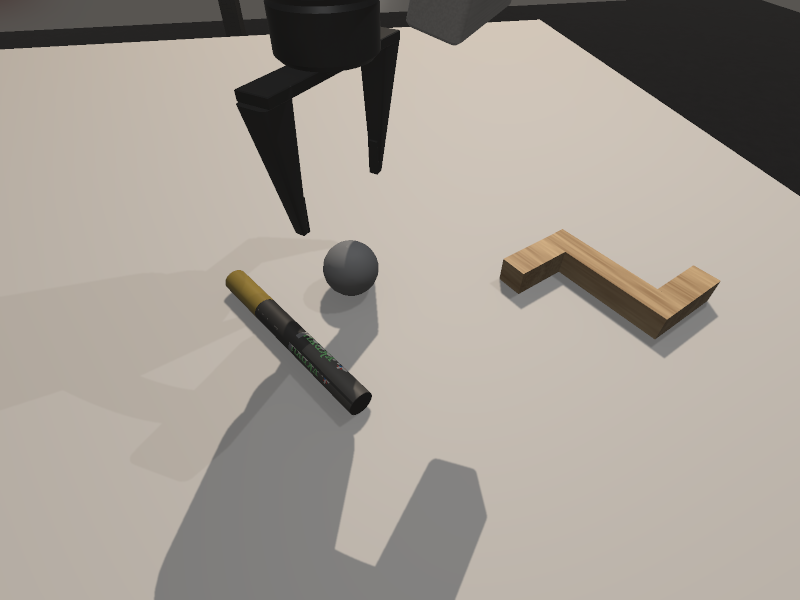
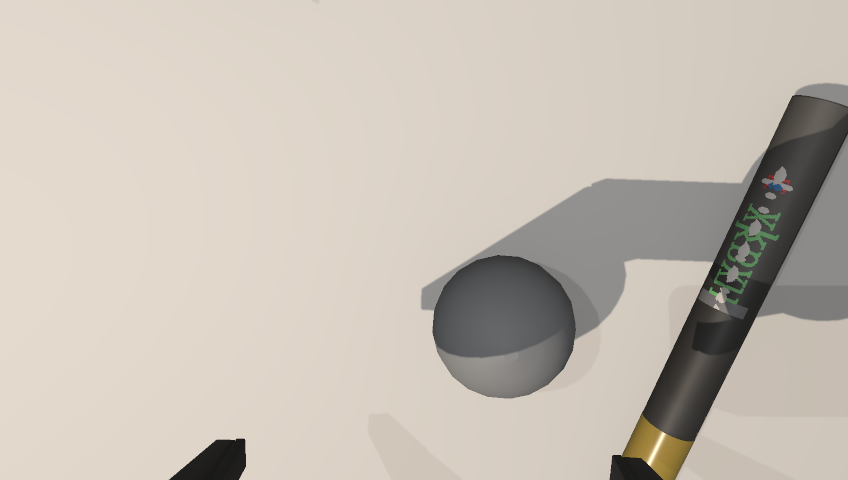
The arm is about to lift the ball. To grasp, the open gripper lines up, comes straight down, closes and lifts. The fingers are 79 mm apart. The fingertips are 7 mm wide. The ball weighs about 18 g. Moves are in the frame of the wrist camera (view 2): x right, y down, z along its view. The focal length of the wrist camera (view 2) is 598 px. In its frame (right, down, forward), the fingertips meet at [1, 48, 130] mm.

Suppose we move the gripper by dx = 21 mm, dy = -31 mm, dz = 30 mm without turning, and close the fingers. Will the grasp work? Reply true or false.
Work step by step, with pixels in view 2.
Open fingertips: [359, 297] and [655, 309]
Their height above the table: 22 mm
Way in: clear.
The fingers overlap it by 16 mm from their tips.
Width at the pads: 36 mm
Once gripped, the pads press on it about 20° from head-on.
Weight: about 18 g
Center of mass: [503, 326], 7 mm horizontally from the middle of where it's gripped
The pads can hold that.
Answer: true
